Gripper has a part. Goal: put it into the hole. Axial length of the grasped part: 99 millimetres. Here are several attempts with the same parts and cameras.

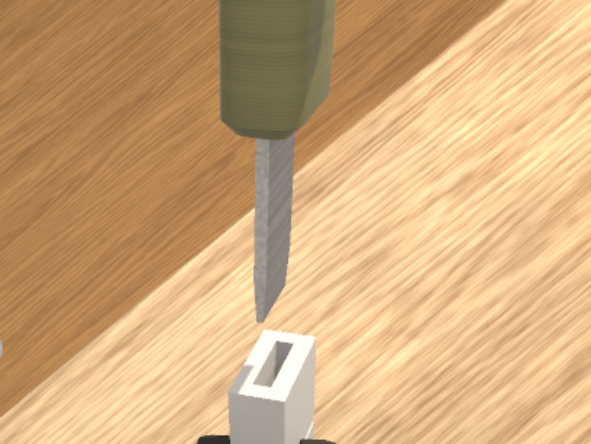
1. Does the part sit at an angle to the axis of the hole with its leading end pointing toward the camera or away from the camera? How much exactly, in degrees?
0.6° away
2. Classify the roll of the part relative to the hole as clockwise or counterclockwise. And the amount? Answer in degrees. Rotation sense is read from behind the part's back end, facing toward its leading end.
0.2° clockwise
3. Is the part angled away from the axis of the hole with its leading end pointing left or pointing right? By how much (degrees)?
1.9° left
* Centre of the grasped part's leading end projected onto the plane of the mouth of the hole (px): (272, 378)
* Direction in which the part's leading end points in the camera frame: [0.01, 0.80, 0.60]

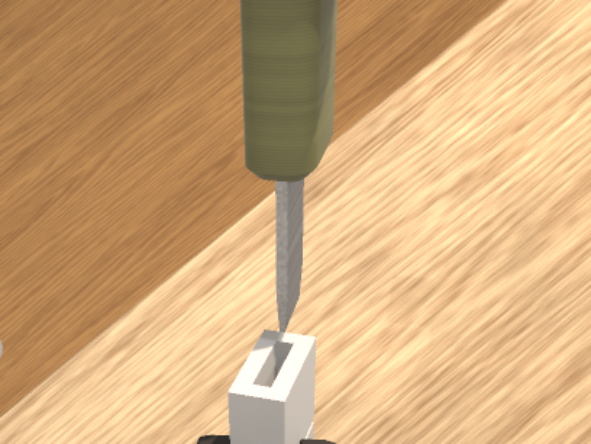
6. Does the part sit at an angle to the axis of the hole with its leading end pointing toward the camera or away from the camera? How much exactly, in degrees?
1.8° away
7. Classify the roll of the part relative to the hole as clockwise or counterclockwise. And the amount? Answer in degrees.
3.2° counterclockwise
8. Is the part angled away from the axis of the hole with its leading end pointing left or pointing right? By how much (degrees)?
0.1° right
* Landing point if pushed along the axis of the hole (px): (289, 325)
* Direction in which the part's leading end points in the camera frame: [0.05, 0.79, 0.62]

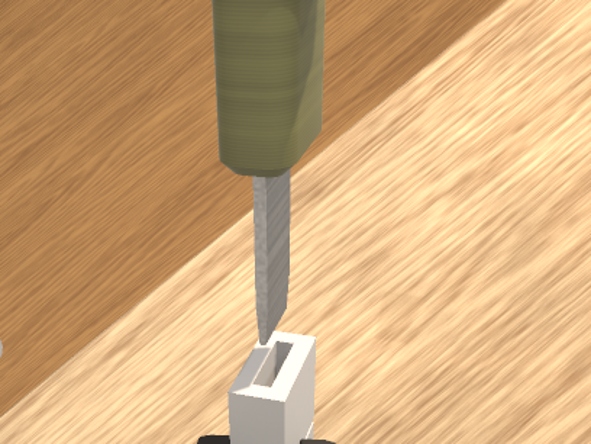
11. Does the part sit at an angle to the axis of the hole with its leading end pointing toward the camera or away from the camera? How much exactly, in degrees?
0.0°
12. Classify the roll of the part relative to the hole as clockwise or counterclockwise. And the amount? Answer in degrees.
0.0°
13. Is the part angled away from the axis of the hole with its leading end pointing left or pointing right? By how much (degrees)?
0.0°
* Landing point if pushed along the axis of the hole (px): (273, 363)
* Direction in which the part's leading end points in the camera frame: [0.05, 0.80, 0.59]

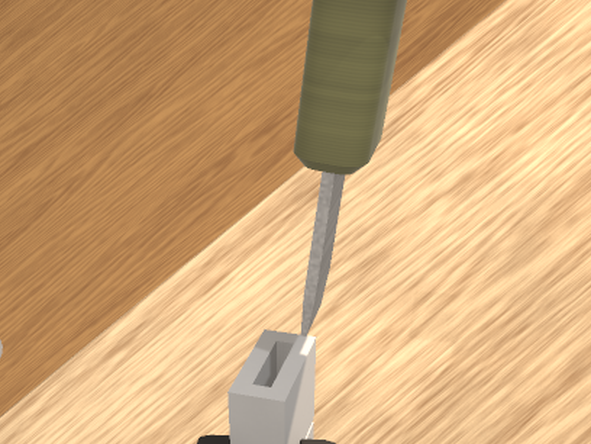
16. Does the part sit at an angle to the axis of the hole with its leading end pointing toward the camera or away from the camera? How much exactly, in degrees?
2.0° toward
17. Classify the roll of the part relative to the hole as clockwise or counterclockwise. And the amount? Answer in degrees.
2.3° counterclockwise
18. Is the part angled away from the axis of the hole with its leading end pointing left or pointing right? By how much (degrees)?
6.8° left
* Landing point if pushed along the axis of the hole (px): (310, 342)
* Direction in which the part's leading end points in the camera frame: [-0.08, 0.82, 0.57]

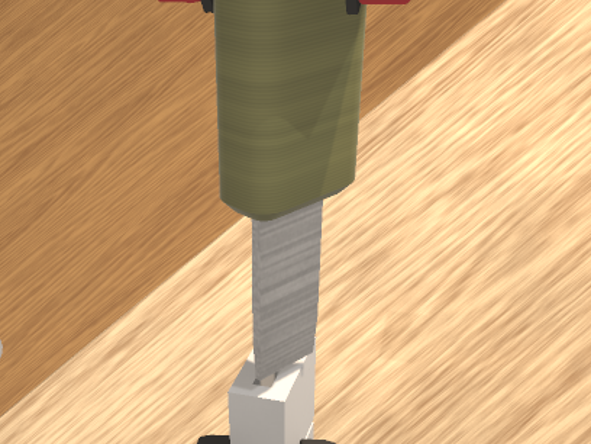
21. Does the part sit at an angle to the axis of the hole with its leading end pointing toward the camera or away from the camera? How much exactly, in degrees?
0.0°
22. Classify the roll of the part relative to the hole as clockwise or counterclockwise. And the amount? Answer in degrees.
29.4° clockwise
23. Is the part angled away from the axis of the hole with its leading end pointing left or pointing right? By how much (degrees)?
0.8° left
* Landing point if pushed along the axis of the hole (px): (285, 376)
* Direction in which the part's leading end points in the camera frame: [0.03, 0.80, 0.59]

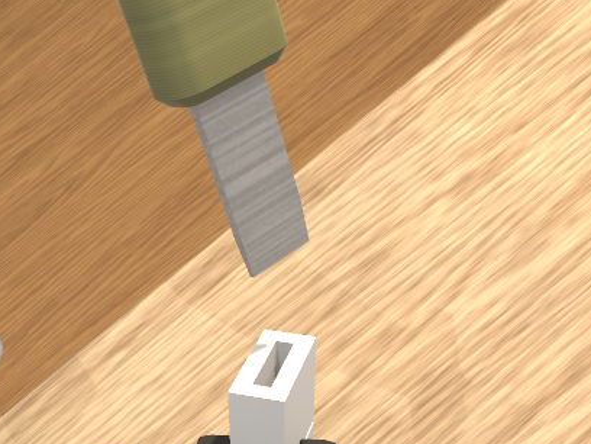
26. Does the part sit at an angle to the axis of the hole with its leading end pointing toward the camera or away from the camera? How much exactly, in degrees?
1.1° toward
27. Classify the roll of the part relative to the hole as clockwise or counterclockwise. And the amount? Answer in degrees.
33.3° clockwise
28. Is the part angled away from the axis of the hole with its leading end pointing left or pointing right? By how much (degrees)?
16.0° right
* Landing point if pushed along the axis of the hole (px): (280, 350)
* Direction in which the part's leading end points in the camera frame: [0.32, 0.78, 0.53]

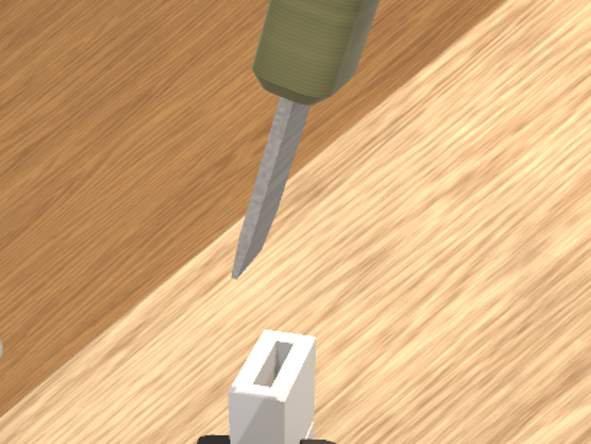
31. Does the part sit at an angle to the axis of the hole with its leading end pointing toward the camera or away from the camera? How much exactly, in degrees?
2.1° away
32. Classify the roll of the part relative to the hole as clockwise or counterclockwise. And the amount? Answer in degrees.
1.5° clockwise
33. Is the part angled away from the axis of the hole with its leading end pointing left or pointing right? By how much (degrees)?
16.8° left
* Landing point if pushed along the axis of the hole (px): (249, 360)
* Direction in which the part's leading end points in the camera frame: [-0.24, 0.75, 0.61]

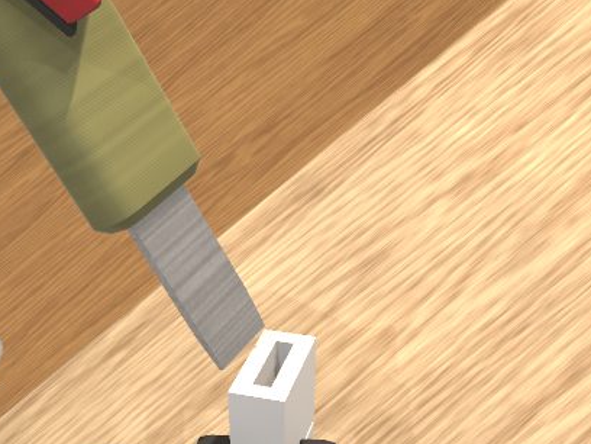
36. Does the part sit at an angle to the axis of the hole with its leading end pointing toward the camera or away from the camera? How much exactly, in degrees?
6.9° toward
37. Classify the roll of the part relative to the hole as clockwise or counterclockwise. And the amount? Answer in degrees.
21.2° clockwise
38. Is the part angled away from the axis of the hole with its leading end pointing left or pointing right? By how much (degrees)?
27.6° right
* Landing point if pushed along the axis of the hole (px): (243, 359)
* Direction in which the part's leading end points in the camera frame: [0.50, 0.76, 0.41]
